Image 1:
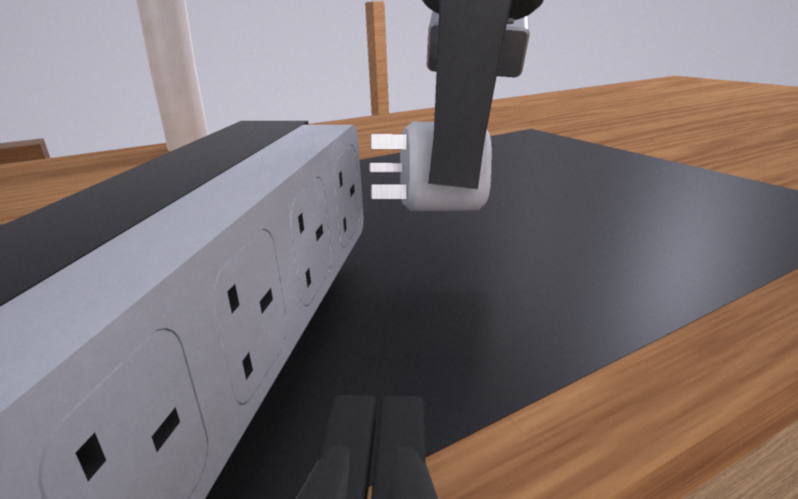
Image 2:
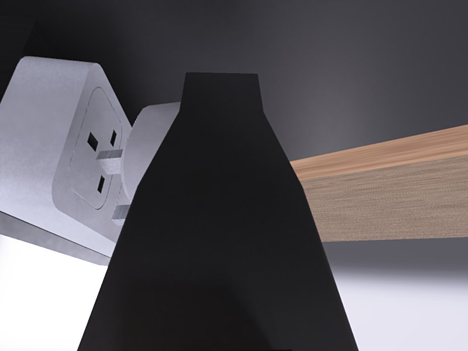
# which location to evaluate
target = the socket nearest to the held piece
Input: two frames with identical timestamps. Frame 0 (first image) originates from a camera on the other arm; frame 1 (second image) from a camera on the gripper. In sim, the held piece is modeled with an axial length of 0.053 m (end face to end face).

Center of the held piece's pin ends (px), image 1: (369, 167)
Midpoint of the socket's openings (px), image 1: (348, 195)
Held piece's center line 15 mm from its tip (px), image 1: (401, 167)
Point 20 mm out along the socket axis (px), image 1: (389, 196)
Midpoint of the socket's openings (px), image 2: (99, 150)
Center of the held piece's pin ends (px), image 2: (112, 176)
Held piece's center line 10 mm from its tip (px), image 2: (137, 174)
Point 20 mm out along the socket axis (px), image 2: (149, 155)
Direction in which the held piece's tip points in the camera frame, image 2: [-0.97, 0.06, 0.22]
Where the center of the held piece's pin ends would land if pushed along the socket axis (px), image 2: (86, 173)
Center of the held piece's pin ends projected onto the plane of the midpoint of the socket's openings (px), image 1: (349, 166)
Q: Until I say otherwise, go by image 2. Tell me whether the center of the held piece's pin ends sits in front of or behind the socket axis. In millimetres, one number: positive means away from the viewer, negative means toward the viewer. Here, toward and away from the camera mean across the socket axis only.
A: -9.6
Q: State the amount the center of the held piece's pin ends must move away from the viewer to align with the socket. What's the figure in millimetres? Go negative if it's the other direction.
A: 9.6
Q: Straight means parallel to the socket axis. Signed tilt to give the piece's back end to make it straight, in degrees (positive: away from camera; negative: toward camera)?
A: +13.0°
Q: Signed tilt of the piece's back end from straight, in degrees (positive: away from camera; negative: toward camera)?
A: -13.0°
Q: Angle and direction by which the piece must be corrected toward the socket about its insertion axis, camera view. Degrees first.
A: 17.3° counterclockwise
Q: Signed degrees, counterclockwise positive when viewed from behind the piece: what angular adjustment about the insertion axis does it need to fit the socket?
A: +17.3
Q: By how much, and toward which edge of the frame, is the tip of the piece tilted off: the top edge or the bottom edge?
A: 9.3° toward the bottom edge
